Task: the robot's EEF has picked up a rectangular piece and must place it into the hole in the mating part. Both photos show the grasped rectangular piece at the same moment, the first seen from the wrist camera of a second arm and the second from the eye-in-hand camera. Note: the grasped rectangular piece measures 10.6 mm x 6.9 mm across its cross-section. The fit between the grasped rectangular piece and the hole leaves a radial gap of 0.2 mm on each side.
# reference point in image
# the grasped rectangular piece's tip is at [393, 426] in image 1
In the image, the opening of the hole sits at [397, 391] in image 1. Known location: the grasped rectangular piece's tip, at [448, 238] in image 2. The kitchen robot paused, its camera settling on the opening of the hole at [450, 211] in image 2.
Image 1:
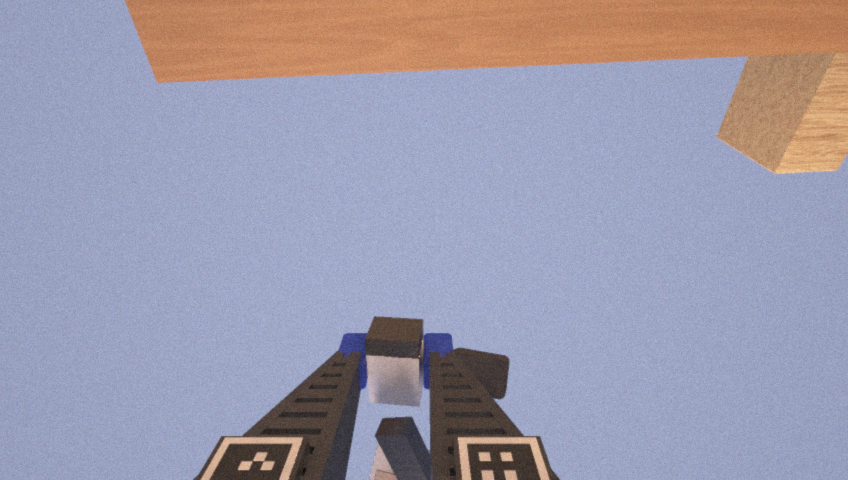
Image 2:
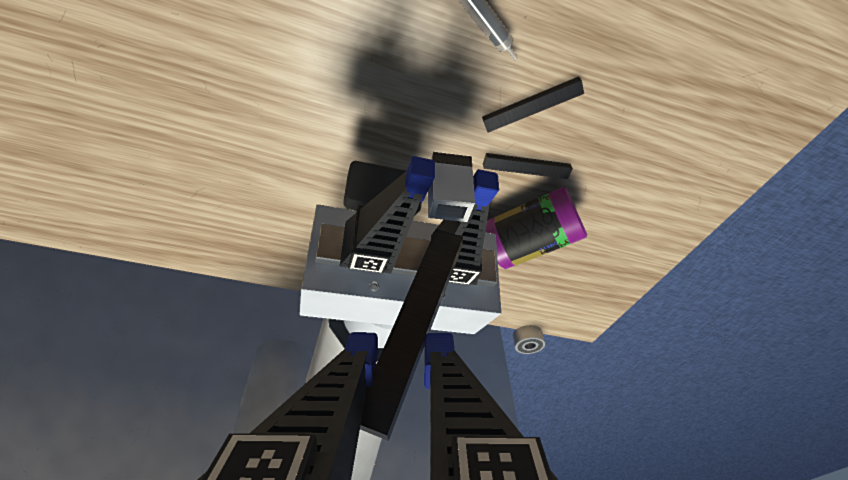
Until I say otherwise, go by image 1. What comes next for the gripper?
Swing the rectangular piece's tail end 19° to the left and 4° further from the camera, pivoting on its leading end. Twist it 9° clockwise, as seen from its tail end. Move the rectangular piece 0.0019 m to the right and 0.0063 m further from the camera. Then guide it straight in.
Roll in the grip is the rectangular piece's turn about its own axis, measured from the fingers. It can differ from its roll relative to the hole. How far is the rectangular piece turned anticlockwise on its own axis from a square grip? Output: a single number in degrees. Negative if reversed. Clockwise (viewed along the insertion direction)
-1
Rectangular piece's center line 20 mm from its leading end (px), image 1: [415, 471]
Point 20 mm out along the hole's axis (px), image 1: [399, 438]
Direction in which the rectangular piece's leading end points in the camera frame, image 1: [-0.34, -0.88, -0.33]
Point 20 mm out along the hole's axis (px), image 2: [452, 257]
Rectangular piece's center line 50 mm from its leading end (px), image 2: [399, 360]
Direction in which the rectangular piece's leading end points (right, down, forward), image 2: [0.34, -0.75, 0.56]
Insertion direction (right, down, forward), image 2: [0.01, -0.84, 0.55]
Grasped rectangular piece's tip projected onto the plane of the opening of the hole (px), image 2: [448, 221]
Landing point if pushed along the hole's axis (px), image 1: [392, 407]
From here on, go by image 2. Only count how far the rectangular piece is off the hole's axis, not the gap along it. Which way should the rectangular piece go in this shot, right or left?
It should go right.
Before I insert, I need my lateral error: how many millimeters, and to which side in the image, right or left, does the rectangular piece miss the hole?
1.0 mm, left
